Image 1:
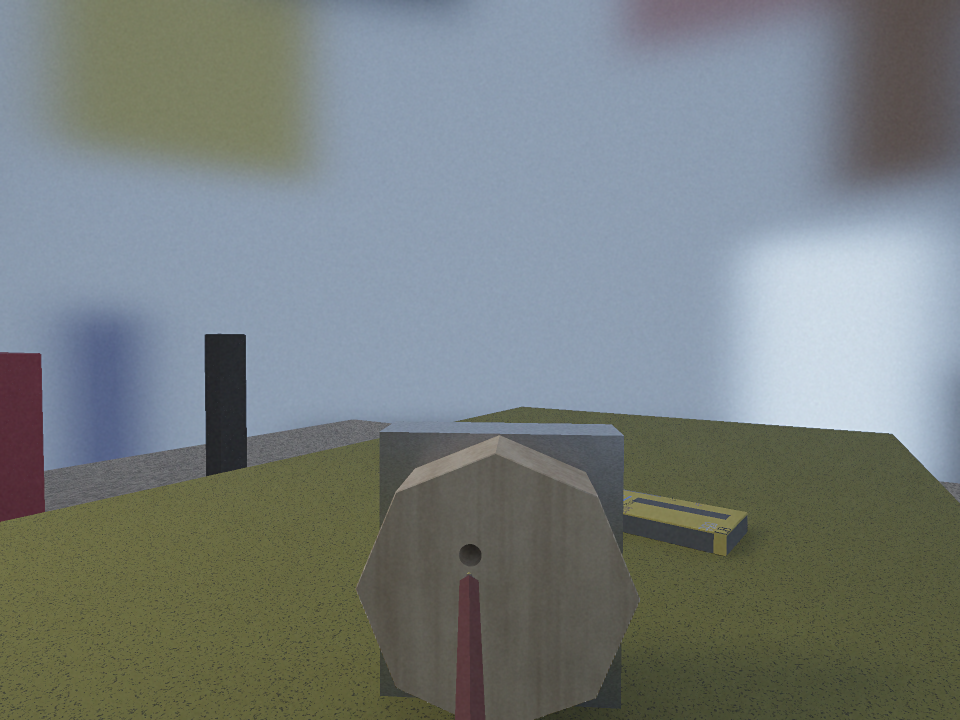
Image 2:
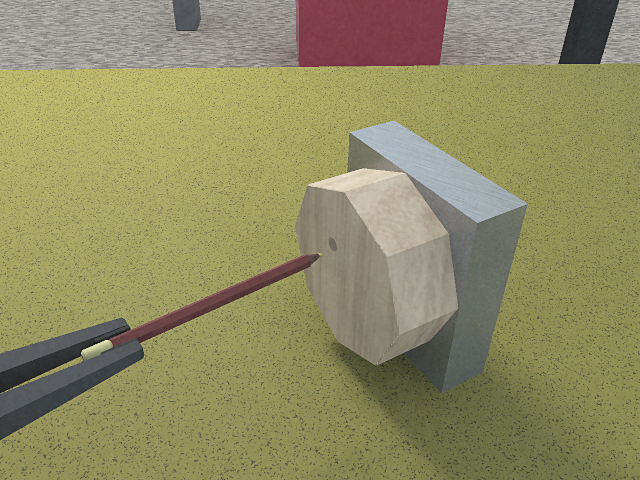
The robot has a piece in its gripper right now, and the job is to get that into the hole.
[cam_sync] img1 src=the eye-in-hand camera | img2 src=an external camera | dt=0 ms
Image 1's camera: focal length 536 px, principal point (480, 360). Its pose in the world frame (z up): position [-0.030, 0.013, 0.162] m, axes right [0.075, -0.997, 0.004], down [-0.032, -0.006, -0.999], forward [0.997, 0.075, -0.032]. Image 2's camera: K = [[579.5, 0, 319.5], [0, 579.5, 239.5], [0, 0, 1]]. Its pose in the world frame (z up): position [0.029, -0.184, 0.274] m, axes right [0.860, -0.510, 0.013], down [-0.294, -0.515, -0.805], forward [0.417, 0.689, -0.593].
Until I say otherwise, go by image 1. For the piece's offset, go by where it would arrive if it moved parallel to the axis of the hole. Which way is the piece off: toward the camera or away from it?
Away from the camera, 3.8 mm.
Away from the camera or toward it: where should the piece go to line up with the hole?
Toward it
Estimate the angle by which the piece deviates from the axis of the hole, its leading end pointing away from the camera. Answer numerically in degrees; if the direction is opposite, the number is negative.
1
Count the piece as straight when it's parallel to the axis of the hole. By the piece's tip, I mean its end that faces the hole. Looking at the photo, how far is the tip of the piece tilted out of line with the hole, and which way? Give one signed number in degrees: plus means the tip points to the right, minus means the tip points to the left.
-6°
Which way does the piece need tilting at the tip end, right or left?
Right
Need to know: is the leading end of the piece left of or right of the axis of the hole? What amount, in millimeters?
1.0 mm right
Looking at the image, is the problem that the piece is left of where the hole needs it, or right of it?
It's right of it.
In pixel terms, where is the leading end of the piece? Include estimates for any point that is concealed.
(468, 573)
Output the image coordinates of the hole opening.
(470, 555)
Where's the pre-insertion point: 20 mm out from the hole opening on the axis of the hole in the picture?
(464, 578)
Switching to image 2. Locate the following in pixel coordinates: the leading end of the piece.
(322, 254)
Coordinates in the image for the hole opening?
(332, 244)
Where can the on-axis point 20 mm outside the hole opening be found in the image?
(301, 255)
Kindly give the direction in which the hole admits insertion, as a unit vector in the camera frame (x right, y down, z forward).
[0.86, -0.29, 0.42]
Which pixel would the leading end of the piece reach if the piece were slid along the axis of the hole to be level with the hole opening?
(332, 250)
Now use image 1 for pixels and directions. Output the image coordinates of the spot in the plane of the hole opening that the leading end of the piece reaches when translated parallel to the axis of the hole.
(470, 565)
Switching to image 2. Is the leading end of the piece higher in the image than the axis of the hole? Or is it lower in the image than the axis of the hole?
Lower
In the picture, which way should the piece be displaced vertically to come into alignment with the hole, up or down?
Up
